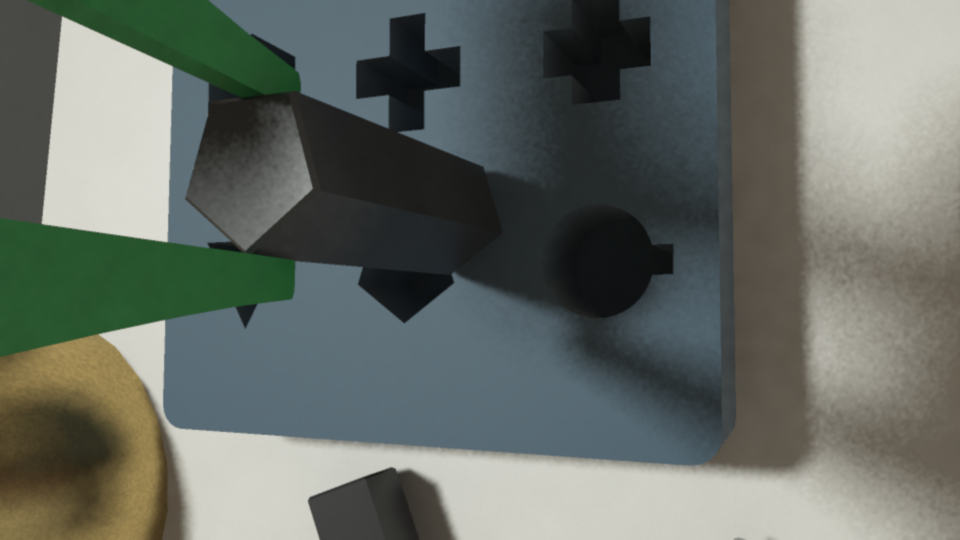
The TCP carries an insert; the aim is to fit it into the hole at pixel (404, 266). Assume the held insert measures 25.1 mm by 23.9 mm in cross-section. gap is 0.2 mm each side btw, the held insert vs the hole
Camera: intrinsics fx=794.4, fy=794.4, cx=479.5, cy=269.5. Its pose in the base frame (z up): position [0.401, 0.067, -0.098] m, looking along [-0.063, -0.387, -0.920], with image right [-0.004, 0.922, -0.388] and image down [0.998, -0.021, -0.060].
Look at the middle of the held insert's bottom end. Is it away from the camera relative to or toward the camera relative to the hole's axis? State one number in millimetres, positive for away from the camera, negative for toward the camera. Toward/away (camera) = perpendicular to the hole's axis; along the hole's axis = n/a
-11
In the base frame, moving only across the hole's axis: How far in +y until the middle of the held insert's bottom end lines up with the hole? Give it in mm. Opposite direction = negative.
-13
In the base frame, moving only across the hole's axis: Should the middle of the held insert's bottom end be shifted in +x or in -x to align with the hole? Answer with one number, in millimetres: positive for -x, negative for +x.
-11
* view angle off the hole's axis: 29 degrees
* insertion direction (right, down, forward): [0.39, 0.06, 0.92]
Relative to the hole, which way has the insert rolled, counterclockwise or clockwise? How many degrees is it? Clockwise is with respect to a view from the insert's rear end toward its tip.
clockwise, 1 degree
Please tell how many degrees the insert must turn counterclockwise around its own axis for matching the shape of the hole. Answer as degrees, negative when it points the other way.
1
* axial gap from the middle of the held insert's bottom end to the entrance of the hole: 2 mm
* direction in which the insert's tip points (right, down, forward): [0.41, 0.04, 0.91]
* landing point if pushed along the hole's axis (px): (456, 217)
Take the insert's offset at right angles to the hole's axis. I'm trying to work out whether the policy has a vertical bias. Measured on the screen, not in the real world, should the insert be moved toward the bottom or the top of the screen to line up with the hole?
Bottom
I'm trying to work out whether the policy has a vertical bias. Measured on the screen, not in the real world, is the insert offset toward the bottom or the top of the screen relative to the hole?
Top
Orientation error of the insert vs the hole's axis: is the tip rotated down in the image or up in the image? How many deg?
up, 1 degree
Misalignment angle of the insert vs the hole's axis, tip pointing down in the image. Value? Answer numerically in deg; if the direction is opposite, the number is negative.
-1
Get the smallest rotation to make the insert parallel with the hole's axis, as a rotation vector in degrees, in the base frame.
[-1, -1, 0]
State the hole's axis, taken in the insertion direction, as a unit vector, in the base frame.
[0.00, 0.00, -1.00]
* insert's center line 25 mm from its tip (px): (397, 203)
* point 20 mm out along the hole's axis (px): (359, 260)
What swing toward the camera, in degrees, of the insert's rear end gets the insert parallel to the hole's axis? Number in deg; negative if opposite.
1
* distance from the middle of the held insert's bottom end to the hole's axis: 17 mm
